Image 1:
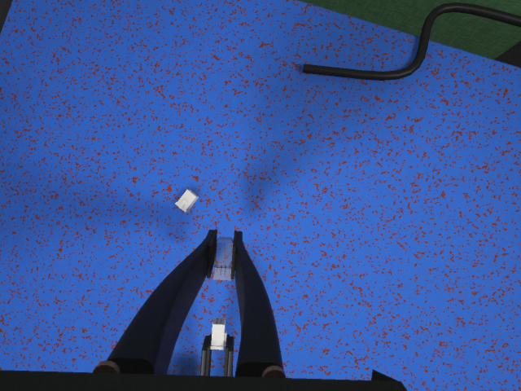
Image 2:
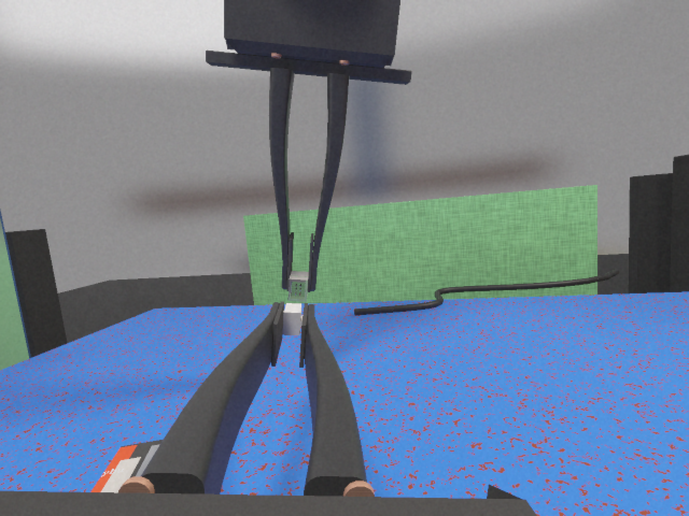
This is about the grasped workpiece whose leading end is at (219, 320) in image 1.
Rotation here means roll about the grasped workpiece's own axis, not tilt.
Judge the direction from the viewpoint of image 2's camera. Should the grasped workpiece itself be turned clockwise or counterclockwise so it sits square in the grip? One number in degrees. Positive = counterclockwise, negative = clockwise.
-1
